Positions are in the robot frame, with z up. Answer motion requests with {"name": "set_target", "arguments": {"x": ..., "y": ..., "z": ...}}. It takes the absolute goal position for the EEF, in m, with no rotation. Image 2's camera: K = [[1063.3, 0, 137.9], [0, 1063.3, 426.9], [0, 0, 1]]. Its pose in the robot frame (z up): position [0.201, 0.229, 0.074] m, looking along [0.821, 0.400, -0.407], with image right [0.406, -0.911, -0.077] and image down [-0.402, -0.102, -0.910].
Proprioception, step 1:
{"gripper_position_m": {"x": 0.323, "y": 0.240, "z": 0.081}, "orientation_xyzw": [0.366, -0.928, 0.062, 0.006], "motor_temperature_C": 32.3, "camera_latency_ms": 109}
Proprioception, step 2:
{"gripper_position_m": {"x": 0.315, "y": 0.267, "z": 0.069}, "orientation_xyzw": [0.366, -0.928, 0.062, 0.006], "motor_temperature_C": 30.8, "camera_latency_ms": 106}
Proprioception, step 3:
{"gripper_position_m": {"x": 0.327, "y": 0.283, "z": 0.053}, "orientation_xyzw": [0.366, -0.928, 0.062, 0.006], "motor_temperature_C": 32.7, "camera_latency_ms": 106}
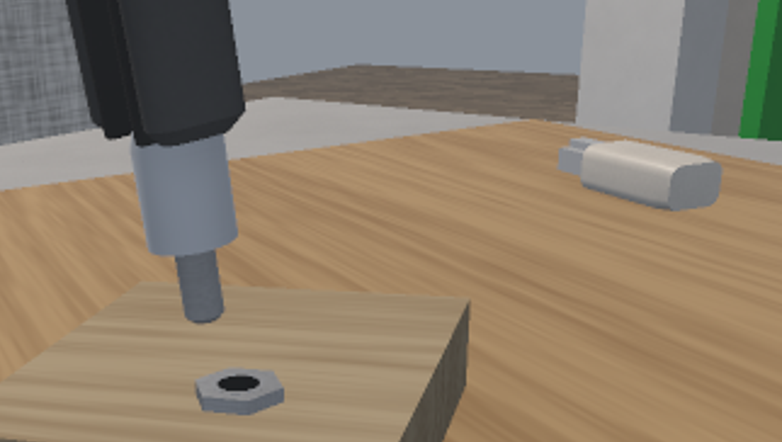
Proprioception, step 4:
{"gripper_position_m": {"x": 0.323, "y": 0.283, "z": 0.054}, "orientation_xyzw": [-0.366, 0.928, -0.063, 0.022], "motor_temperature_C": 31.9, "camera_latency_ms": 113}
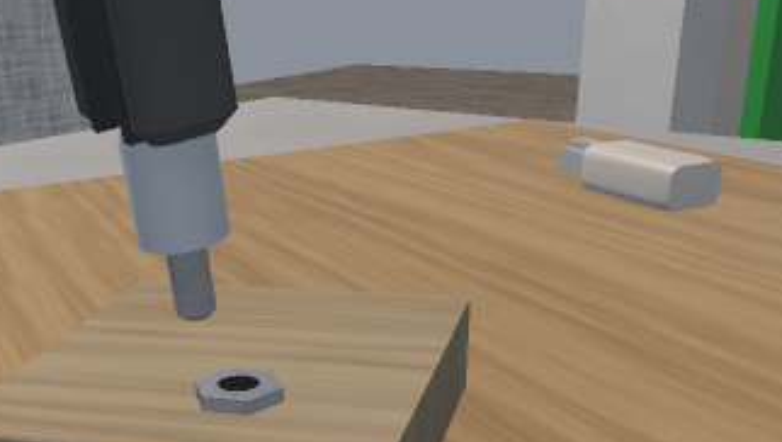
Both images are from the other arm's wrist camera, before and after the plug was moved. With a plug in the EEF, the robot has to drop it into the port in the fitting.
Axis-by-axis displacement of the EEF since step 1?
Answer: {"x": 0.000, "y": 0.043, "z": -0.027}
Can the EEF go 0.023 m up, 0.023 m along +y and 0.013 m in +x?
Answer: {"name": "set_target", "arguments": {"x": 0.336, "y": 0.306, "z": 0.077}}
